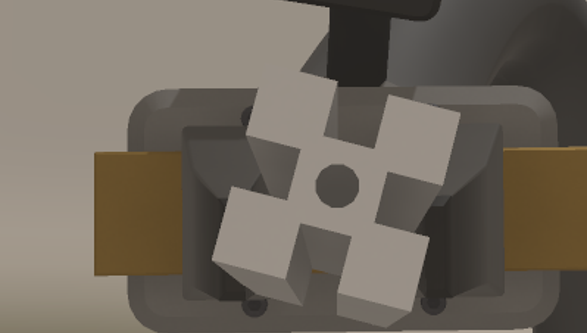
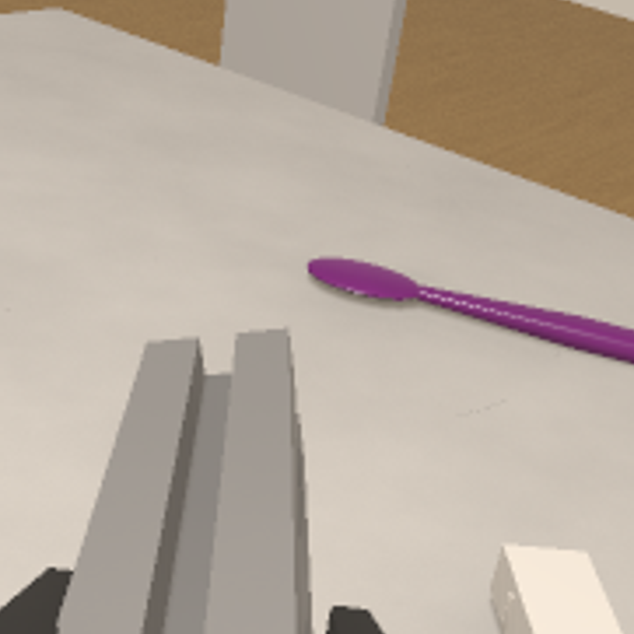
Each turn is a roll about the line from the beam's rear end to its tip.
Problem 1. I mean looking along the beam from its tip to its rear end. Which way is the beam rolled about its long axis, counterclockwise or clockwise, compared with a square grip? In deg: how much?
15° clockwise
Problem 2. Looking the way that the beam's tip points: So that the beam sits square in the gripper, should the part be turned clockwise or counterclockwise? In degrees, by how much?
15° clockwise
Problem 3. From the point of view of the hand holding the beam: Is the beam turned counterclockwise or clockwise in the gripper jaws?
Counterclockwise
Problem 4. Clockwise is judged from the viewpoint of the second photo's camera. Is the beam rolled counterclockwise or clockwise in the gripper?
Counterclockwise
